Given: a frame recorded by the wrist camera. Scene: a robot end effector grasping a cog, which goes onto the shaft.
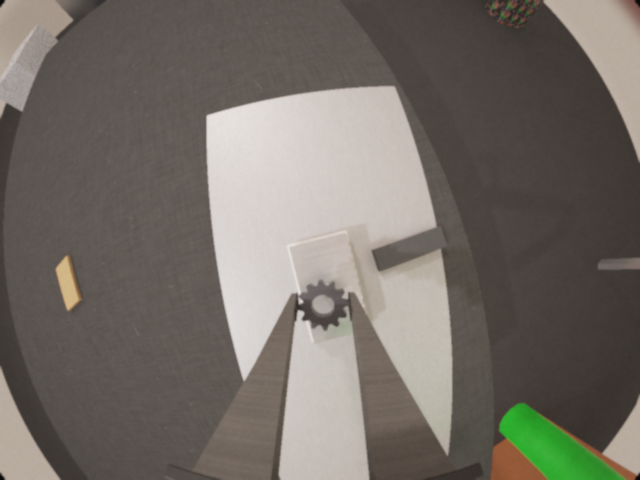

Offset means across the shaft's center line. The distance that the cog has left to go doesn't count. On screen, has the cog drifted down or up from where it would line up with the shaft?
Down
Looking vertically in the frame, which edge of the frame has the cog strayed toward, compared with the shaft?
The bottom edge
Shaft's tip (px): [328, 293]
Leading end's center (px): [323, 303]
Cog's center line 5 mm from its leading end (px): [323, 304]
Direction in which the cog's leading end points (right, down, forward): [0.06, 0.06, 1.00]
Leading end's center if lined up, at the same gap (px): [329, 297]
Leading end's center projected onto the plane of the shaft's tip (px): [323, 298]
